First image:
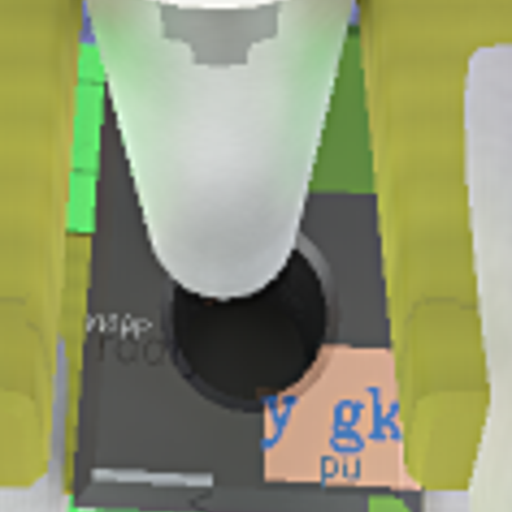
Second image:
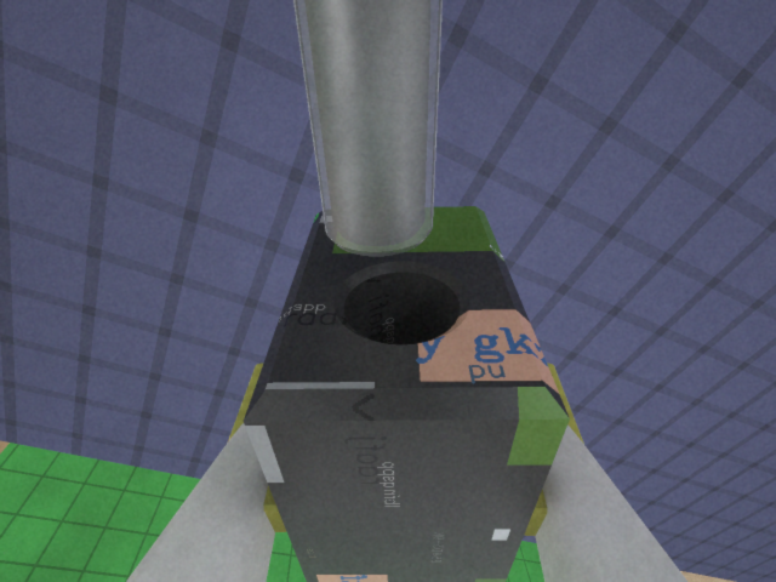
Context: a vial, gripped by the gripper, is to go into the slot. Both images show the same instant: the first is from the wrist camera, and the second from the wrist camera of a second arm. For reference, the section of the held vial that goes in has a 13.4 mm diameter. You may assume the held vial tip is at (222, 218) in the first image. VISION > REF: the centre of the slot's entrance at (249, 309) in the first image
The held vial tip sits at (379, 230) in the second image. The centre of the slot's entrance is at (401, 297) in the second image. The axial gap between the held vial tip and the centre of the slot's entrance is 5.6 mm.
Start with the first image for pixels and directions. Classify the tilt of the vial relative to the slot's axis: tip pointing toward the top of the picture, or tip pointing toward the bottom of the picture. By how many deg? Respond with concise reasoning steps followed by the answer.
Tip at (222, 218)
50 mm back along its center line: (220, 77)
If it were straight, that would be at (222, 62)
The difference has a component of 14.1 px toward the bottom of the picture
At about 16.4 px/mm, that's 14.1 / 16.4 = 0.9 mm
Its rear end leans asin(0.9 / 50) = 1° that way, so its tip points toward the top of the picture
Answer: 1 deg up
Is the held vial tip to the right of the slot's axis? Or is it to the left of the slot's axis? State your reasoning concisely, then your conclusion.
Tip at (222, 218), slot at (249, 309)
Gap along the axis ≈ 5.6 mm
Pushed straight in, it lands at (222, 229)
Its miss has a component of 25.1 px to the left
Scale that way ≈ 10.83 px/mm
Offset = 25.1 / 10.83 = 2.3 mm
Answer: Left
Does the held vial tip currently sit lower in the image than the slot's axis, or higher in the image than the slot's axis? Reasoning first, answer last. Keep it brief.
Tip at (222, 218), slot at (249, 309)
Gap along the axis ≈ 5.6 mm
Pushed straight in, it lands at (222, 229)
Its miss has a component of 80.1 px toward the top of the picture
Scale that way ≈ 11.74 px/mm
Offset = 80.1 / 11.74 = 6.8 mm
Answer: Higher
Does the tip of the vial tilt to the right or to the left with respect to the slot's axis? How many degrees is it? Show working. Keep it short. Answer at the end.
Tip at (222, 218)
50 mm back along its center line: (220, 77)
If it were straight, that would be at (222, 62)
The difference has a component of 2.2 px to the left
At about 16.28 px/mm, that's 2.2 / 16.28 = 0.1 mm
Its rear end leans asin(0.1 / 50) = 0° that way
Answer: 0 deg
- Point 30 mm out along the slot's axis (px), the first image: (255, 253)
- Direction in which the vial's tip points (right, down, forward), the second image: [0.03, 0.79, 0.61]
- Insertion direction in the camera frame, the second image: [0.03, 0.80, 0.59]
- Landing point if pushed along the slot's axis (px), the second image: (381, 267)
